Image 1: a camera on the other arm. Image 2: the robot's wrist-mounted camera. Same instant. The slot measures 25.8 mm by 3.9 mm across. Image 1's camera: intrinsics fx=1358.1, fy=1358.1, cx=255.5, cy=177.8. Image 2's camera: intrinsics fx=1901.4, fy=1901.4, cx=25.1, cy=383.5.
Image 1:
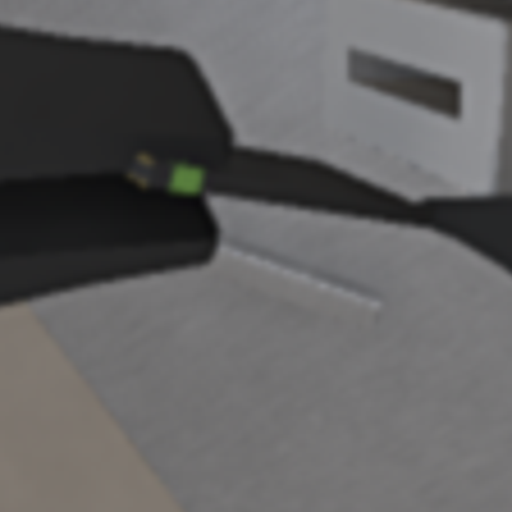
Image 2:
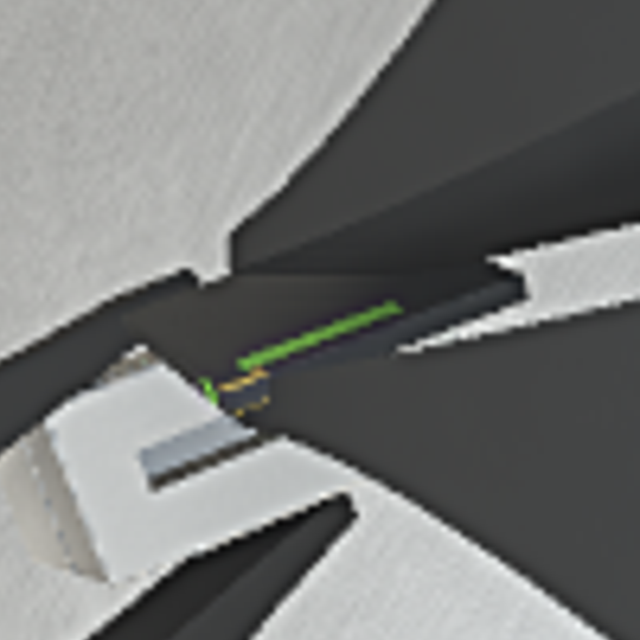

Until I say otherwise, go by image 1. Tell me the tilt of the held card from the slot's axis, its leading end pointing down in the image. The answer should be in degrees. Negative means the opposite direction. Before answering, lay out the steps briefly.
Leading end at (371, 192)
10 mm back along its center line: (293, 178)
If it were straight, that would be at (286, 198)
The difference has a component of 19.1 px up in the image
At about 9.51 px/mm, that's 19.1 / 9.51 = 2.0 mm
Its back end leans asin(2.0 / 10) = 12° that way, so its leading end points down in the image
Answer: 12
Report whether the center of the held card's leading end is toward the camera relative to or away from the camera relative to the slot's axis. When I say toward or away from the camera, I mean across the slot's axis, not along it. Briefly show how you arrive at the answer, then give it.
Image 1: leading end at (371, 192), slot at (400, 81)
Image 2: leading end at (251, 277), slot at (274, 418)
Let g be the gap along the axis, d the offset away from image 1's camera, and s the offset downward in image 1
s ≈ 11.7 mm
In image 1 it looks 3.4 mm out along the axis: 0.89 g + 0.46 d - 0.02 s = 3.4
In image 2 it looks -1.0 mm out along the axis: 0.31 g + 0.82 d - 0.48 s = -1.0
Solving: g = 1.5 mm, d = 5.1 mm
Answer: Away
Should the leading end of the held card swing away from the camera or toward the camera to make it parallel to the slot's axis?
Toward
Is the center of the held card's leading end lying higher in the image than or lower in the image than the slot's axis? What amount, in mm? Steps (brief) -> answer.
Leading end at (371, 192), slot at (400, 81)
Gap along the axis ≈ 1.5 mm
Pushed straight in, it lands at (384, 191)
Its miss has a component of 109.4 px down in the image
Scale that way ≈ 9.37 px/mm
Offset = 109.4 / 9.37 = 11.7 mm
Answer: 11.7 mm lower
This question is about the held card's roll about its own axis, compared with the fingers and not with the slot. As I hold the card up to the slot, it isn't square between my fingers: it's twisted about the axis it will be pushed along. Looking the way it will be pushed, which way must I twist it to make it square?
Clockwise
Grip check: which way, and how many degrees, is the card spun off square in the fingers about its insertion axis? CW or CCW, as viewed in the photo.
CCW 20°
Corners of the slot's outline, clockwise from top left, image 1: (348, 46), (462, 82), (460, 121), (347, 80)
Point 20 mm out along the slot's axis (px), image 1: (220, 87)
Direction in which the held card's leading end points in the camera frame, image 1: [0.86, 0.14, 0.49]
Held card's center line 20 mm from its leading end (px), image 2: (324, 316)
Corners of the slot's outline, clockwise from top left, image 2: (135, 451), (393, 346), (408, 385), (151, 492)
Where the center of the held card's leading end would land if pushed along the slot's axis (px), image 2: (247, 278)
